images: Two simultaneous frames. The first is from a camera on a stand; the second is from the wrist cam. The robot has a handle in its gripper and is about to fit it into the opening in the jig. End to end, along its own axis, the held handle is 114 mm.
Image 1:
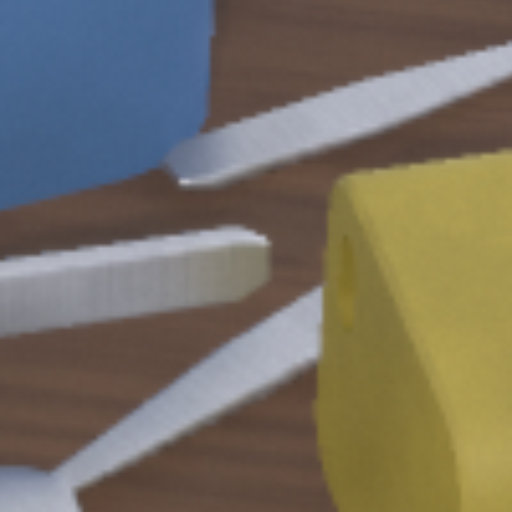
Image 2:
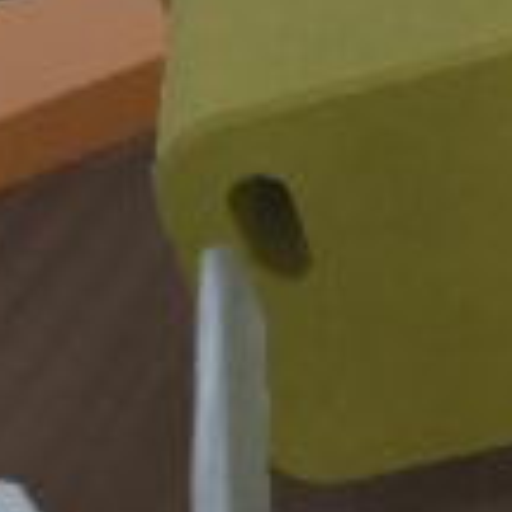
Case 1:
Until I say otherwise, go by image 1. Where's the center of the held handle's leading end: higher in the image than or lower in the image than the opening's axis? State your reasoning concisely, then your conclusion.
Leading end at (266, 259), opening at (346, 284)
Gap along the axis ≈ 10.4 mm
Pushed straight in, it lands at (341, 248)
Its miss has a component of 36.2 px toward the top of the picture
Scale that way ≈ 7.57 px/mm
Offset = 36.2 / 7.57 = 4.8 mm
So: higher
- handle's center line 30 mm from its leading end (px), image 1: (43, 292)
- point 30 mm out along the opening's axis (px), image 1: (126, 317)
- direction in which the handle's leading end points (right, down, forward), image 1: [0.95, -0.12, 0.28]
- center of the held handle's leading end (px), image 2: (232, 268)
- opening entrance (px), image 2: (270, 232)
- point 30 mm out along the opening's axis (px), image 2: (277, 415)
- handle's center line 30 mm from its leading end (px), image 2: (232, 473)
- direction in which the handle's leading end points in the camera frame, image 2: [0.00, -0.61, 0.79]
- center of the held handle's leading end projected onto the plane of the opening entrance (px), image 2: (232, 212)
